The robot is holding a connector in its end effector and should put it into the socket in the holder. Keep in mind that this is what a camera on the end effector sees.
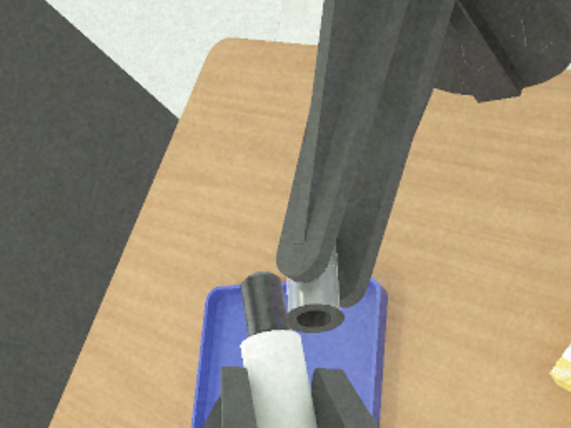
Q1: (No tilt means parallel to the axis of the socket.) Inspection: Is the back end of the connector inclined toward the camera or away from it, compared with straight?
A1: The back end is inclined 7° away from the camera.
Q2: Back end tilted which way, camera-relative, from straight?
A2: Away from the camera.
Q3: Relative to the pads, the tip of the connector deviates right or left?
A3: Left
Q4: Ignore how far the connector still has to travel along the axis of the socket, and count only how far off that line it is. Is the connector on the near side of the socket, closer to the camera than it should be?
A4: Yes
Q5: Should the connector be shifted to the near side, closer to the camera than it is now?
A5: No
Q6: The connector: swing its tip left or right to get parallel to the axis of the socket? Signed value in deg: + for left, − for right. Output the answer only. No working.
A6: -8
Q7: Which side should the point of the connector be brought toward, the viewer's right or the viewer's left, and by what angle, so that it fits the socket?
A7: The viewer's right, 8°
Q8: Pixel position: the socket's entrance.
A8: (314, 319)
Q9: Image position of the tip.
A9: (259, 277)
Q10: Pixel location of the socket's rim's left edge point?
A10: (296, 319)
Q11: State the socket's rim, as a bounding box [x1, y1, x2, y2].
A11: [296, 310, 331, 327]
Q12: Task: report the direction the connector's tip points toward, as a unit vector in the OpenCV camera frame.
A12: [-0.13, -0.93, 0.34]
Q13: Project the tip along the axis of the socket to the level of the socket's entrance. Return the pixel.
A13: (259, 249)
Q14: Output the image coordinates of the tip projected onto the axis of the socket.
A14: (315, 344)
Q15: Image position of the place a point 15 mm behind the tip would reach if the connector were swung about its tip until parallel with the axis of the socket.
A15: (259, 344)
